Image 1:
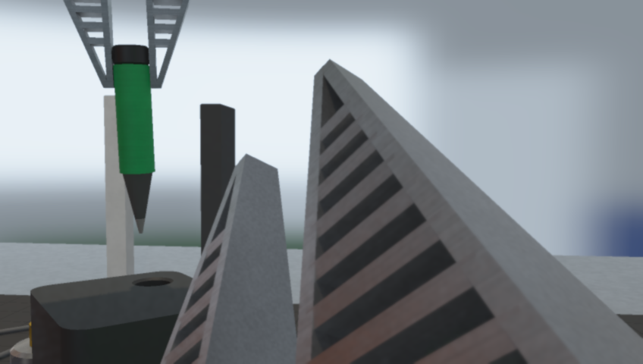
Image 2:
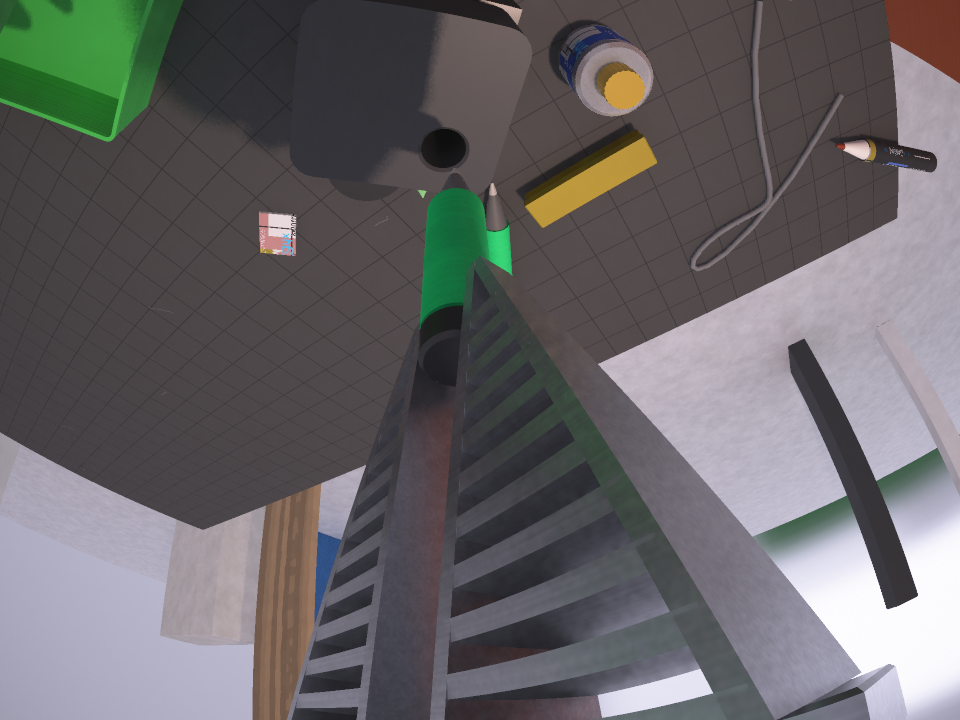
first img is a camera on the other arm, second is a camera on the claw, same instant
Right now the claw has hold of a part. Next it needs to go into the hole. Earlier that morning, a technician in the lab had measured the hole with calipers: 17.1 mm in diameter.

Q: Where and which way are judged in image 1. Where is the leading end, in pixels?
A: [140, 233]
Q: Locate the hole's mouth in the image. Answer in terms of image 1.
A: [152, 281]
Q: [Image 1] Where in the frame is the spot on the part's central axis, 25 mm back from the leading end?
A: [138, 181]
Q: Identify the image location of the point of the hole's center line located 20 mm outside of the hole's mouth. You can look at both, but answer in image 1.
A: [152, 241]
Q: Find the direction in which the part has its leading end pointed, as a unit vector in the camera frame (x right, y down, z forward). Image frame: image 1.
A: [0.01, 0.99, 0.15]
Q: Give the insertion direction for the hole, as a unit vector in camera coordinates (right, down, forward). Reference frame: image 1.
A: [-0.01, 1.00, 0.07]
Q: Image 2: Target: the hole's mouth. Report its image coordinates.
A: [443, 150]
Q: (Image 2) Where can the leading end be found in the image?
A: [455, 170]
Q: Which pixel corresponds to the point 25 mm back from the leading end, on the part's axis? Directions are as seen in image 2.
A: [455, 205]
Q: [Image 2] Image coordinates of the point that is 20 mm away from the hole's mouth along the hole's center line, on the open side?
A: [445, 175]
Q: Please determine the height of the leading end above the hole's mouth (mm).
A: 23.9
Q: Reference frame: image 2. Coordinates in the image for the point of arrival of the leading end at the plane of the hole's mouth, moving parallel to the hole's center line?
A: [452, 140]
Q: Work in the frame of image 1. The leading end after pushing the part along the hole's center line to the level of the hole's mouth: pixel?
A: [141, 282]
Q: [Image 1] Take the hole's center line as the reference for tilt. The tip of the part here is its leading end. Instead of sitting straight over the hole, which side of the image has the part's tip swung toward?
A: Right
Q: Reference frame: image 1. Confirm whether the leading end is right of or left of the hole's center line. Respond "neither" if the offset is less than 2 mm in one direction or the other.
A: left
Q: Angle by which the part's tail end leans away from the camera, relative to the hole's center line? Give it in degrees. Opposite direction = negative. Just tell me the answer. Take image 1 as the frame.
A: -4
